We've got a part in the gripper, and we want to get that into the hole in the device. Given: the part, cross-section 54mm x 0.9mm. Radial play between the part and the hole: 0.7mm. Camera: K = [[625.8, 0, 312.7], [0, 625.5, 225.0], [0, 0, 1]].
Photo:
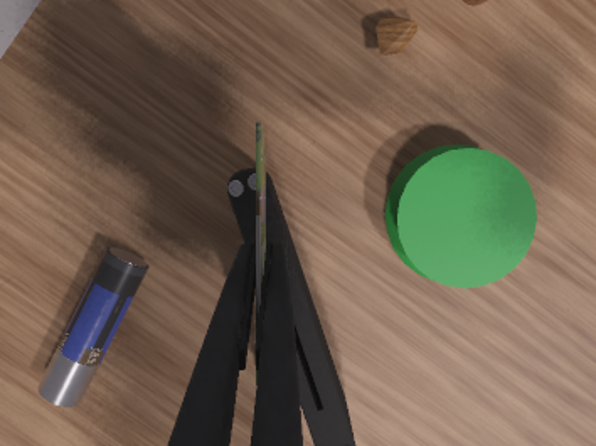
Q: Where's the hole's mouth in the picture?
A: [296, 338]

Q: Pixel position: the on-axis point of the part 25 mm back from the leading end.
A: [263, 236]

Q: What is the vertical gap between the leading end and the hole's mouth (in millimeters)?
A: 3.3

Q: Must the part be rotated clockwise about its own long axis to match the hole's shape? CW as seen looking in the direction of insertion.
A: no

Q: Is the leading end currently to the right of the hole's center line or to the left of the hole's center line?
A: left

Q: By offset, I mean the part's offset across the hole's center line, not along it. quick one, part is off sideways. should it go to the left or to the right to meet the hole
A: to the right

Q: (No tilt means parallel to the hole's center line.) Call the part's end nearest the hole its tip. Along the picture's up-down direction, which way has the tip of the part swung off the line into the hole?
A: Downward

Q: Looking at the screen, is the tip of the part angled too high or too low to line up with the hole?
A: Too low

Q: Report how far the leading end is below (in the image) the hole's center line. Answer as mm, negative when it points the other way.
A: -38.2

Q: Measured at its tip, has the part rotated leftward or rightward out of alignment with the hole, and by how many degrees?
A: Leftward, 2°

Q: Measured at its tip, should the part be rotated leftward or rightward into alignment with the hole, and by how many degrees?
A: Rightward, 2°
